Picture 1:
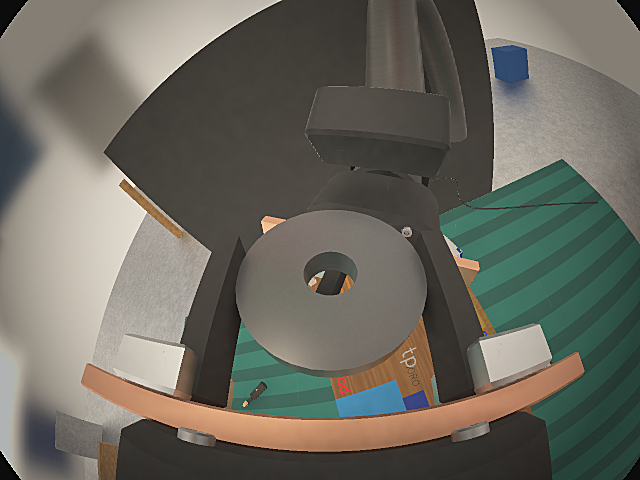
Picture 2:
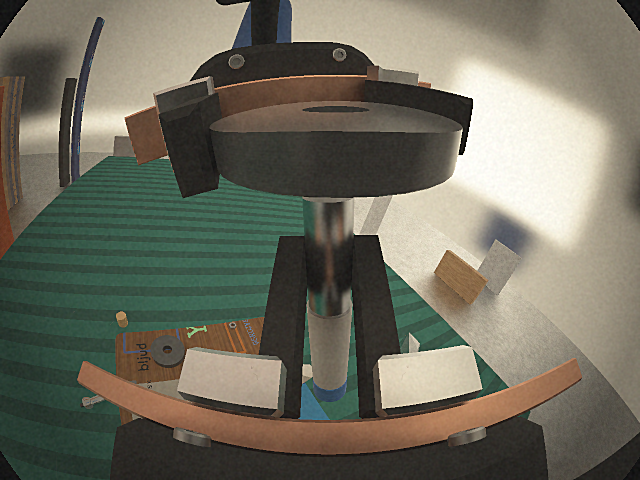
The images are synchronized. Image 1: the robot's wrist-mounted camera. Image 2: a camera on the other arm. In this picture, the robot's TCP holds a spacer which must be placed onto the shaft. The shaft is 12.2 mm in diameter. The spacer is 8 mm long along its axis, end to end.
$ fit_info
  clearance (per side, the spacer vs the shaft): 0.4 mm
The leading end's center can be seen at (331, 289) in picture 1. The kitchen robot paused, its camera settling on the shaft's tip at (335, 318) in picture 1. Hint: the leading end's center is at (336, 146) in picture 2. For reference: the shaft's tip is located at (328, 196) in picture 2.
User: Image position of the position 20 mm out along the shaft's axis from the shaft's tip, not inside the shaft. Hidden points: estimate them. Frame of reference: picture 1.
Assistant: (327, 301)
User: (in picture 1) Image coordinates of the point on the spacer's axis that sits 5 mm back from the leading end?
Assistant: (330, 278)
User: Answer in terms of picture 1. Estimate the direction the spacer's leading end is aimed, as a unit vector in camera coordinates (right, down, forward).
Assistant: [0.06, 0.68, 0.73]
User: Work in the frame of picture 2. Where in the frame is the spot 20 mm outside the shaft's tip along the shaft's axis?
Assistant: (326, 110)
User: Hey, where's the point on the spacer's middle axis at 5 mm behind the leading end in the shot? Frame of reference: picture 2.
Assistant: (336, 122)
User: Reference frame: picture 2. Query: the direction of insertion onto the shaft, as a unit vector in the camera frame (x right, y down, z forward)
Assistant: [0.02, 0.91, 0.41]
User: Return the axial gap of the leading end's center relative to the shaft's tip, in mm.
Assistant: 12 mm
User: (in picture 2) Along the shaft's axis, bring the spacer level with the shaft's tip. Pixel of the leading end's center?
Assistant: (336, 201)
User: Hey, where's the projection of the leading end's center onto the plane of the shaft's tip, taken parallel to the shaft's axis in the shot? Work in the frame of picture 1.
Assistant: (335, 301)
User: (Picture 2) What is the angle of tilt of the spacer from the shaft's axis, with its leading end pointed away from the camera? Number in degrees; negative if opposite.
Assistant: 14
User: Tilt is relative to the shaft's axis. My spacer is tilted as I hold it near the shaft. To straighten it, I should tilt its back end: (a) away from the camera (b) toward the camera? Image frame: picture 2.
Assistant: a
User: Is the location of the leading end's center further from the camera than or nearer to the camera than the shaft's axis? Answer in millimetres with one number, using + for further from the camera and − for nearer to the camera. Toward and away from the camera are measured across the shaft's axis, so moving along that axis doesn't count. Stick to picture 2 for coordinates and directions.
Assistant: -5
